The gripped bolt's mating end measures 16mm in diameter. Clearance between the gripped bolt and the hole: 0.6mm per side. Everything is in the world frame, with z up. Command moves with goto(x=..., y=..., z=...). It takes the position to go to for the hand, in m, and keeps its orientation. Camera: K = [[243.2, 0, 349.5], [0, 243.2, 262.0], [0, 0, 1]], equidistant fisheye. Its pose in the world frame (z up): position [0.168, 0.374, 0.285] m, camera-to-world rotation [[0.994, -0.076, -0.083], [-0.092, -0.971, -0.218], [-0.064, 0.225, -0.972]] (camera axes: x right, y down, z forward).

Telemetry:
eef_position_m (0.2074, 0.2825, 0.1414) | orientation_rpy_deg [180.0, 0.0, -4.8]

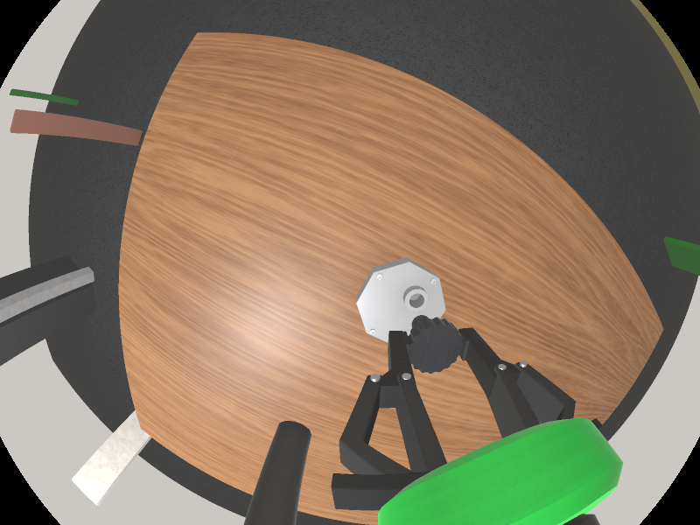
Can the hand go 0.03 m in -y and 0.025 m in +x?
goto(x=0.2324, y=0.2525, z=0.1414)
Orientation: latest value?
[180.0, 0.0, -4.8]
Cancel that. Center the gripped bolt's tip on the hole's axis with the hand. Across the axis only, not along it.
goto(x=0.2185, y=0.2720, z=0.1414)
